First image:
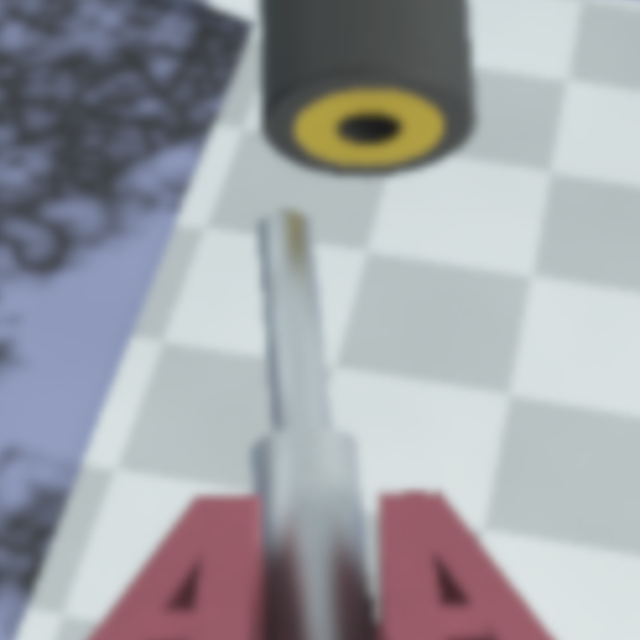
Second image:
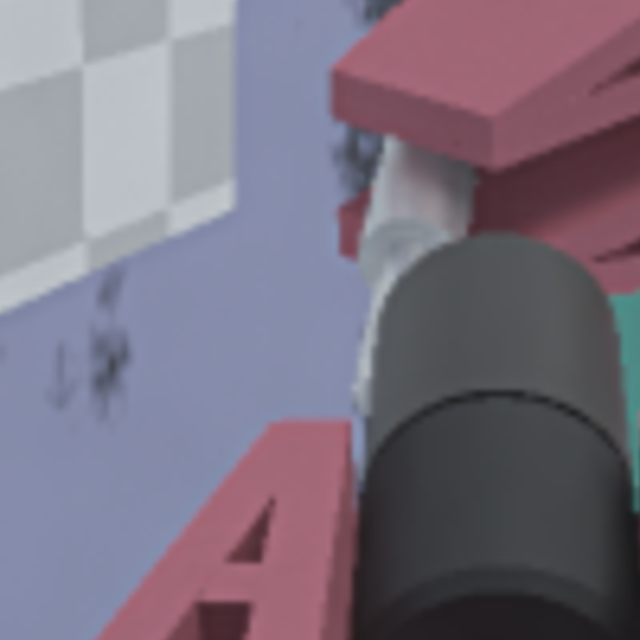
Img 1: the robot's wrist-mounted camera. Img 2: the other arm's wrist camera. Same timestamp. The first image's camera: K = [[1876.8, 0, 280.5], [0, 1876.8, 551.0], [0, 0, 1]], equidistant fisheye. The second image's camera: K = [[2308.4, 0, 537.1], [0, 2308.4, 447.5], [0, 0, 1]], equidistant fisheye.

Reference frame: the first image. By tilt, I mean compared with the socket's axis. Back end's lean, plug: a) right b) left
a
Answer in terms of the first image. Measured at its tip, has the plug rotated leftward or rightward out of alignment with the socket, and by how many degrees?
Leftward, 4°
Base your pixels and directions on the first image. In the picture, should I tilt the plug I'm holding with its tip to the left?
No
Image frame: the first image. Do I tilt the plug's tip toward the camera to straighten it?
Yes.
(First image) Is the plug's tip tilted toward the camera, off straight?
No.
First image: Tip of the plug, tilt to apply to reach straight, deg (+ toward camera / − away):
4°
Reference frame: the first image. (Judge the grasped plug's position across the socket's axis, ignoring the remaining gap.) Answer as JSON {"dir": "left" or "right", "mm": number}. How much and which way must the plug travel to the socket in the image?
{"dir": "right", "mm": 6.0}
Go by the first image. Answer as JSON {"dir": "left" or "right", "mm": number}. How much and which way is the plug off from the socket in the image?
{"dir": "left", "mm": 6.0}
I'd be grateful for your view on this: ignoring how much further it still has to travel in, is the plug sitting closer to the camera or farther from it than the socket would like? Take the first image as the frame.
farther
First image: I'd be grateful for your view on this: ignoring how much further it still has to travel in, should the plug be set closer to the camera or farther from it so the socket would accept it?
closer
